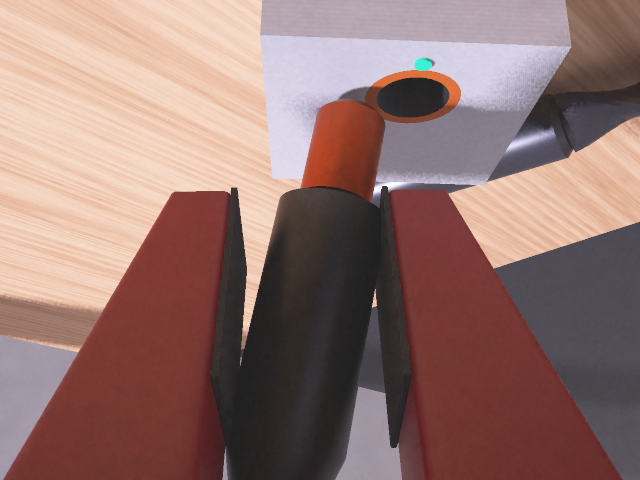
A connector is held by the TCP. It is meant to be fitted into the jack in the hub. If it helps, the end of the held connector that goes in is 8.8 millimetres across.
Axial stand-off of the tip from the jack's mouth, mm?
2 mm
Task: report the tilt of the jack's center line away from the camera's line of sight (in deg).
57
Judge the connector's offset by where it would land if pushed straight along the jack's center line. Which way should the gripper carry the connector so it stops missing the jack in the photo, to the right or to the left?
It should carry it to the right.
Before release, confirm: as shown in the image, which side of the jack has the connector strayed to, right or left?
Left
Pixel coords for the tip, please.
(352, 112)
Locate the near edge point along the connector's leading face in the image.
(351, 98)
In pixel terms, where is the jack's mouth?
(412, 98)
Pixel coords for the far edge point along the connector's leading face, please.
(353, 125)
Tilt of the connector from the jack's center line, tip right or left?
Right
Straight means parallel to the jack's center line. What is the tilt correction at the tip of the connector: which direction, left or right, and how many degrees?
Left, 10°
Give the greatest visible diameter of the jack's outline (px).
73
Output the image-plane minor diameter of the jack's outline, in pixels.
40
